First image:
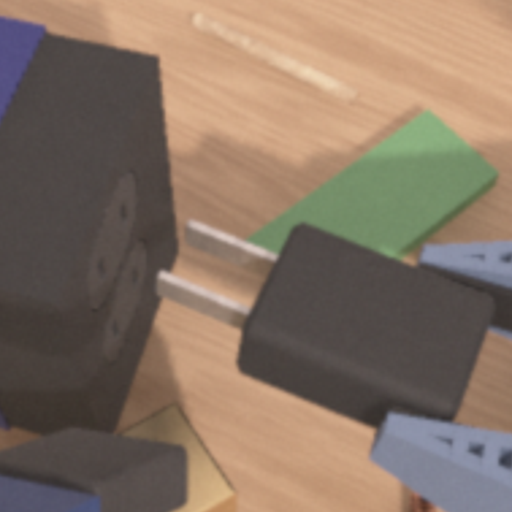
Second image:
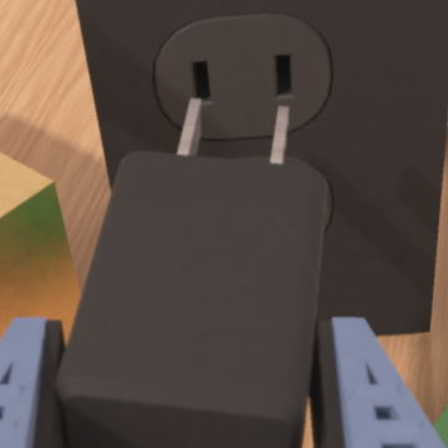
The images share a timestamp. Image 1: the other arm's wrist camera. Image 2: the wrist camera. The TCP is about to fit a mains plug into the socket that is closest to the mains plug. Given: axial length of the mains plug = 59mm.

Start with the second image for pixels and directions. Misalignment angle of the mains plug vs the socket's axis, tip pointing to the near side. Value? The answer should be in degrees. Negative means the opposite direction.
3.5
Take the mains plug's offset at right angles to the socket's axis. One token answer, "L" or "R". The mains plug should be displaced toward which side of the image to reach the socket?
R
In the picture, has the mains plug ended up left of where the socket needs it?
Yes
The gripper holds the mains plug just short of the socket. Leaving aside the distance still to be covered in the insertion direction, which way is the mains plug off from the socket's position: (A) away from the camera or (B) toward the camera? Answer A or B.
B
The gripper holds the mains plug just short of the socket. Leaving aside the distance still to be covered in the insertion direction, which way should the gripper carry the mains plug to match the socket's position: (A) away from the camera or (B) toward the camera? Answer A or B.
A
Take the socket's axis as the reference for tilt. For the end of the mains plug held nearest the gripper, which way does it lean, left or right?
left
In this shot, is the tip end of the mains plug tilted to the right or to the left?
It's tilted to the right.
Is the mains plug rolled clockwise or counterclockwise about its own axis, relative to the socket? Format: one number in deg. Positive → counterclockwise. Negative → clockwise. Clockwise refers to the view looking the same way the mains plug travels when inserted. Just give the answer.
-5.6
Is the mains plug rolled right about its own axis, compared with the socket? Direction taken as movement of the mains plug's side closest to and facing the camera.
yes
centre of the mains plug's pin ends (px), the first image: (172, 256)
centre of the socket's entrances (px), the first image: (113, 240)
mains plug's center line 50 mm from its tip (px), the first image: (422, 358)
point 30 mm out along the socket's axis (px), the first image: (266, 278)
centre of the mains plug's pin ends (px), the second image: (239, 118)
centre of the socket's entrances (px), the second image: (242, 80)
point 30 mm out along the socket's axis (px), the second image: (248, 200)
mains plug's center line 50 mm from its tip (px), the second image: (188, 386)
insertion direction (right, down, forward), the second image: [0.01, -0.70, 0.71]
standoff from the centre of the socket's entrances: 12.0 mm
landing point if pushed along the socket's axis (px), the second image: (237, 74)
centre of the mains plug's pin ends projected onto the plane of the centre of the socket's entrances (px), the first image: (111, 241)
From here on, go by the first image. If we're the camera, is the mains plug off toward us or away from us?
toward us
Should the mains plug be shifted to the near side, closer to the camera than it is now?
No
